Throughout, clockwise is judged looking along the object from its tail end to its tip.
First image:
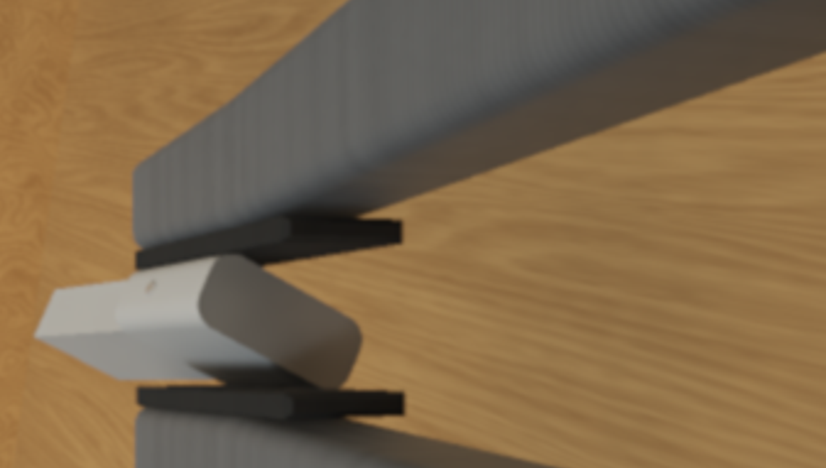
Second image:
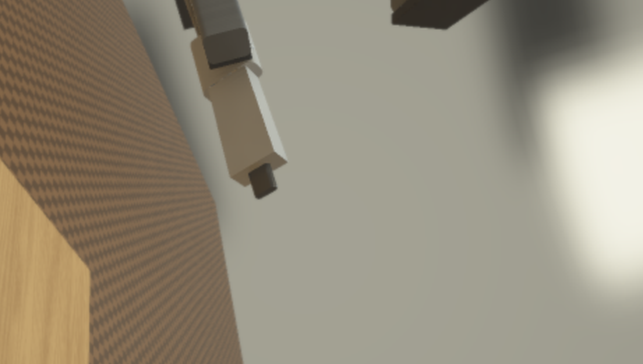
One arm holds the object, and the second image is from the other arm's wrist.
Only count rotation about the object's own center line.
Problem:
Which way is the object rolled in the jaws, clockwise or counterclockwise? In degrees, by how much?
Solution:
clockwise, 26°
